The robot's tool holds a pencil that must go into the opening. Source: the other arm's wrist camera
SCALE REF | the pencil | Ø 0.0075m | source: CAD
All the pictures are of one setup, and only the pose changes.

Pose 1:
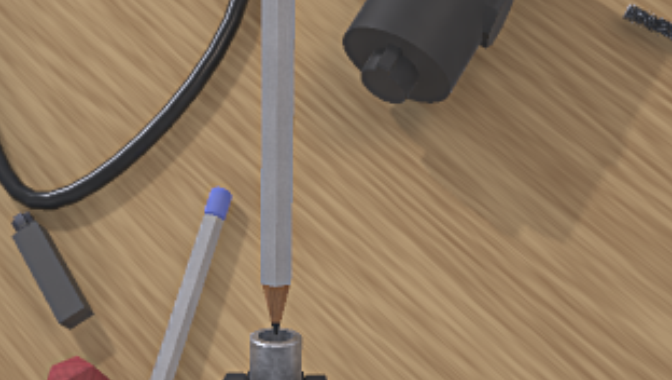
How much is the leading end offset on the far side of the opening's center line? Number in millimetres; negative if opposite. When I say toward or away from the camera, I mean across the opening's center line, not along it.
0.0
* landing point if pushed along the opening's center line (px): (275, 335)
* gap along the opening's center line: 0.3 mm

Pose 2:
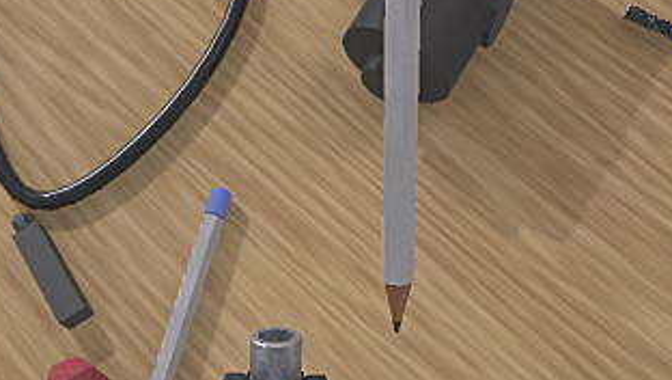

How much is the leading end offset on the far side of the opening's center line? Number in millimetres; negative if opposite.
4.6
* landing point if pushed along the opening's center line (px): (396, 332)
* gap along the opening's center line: 0.2 mm

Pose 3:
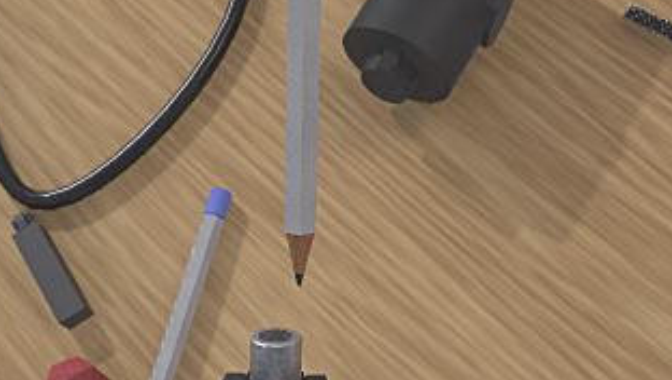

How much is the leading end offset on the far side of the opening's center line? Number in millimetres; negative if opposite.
-0.5
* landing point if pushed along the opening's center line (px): (298, 336)
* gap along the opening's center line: 11.8 mm

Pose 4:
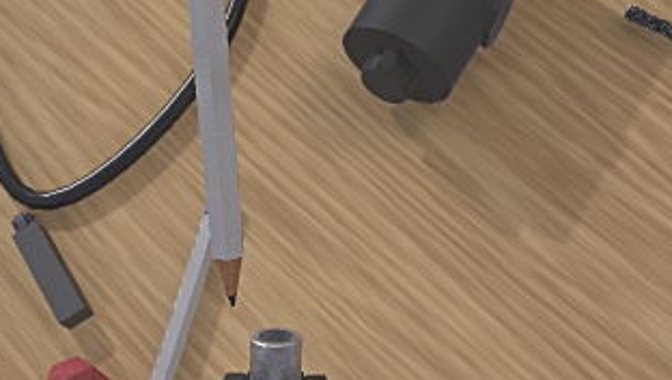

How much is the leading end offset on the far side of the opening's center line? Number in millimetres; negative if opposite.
-0.6
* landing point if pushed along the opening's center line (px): (233, 336)
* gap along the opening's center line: 7.1 mm
